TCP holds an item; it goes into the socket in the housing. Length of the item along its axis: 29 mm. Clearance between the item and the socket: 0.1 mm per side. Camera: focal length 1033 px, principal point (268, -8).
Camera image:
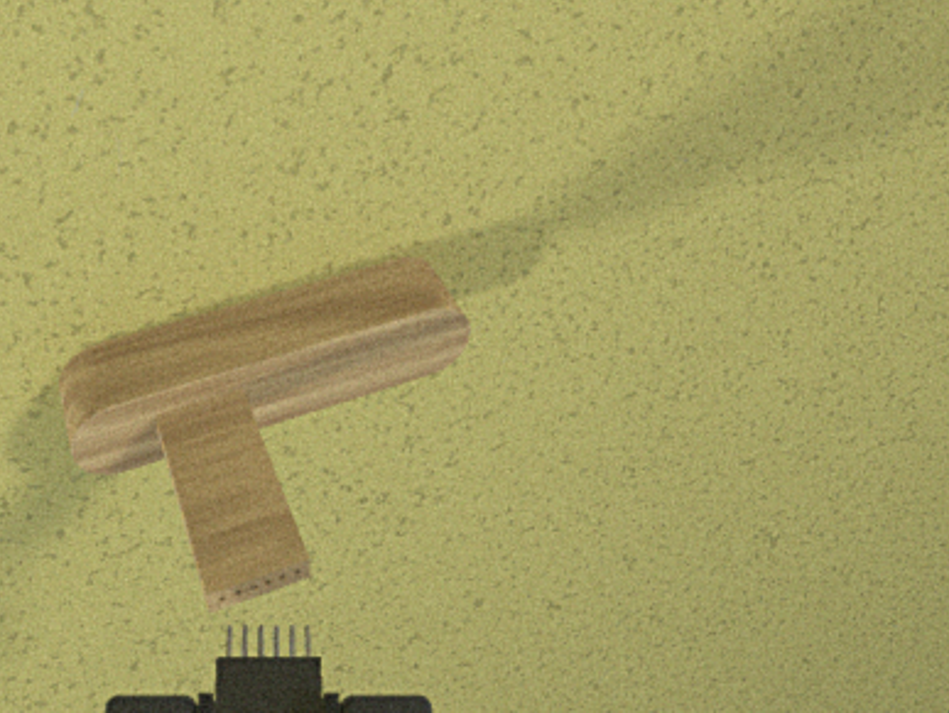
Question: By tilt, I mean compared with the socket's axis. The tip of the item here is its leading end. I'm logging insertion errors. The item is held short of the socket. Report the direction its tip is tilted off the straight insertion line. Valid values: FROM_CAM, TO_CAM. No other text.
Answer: FROM_CAM

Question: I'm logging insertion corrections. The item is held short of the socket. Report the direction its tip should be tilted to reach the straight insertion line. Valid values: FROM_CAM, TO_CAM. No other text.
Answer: TO_CAM

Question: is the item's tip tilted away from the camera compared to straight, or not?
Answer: yes

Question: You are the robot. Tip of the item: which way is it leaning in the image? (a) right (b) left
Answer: a

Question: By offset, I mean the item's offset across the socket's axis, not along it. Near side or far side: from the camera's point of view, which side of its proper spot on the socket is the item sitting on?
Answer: Far side

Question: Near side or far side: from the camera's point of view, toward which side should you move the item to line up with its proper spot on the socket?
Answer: Near side

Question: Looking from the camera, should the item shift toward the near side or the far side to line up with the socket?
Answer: Near side

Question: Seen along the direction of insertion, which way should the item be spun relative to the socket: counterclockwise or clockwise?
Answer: It should be spun counterclockwise.

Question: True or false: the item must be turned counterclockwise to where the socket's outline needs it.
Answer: True
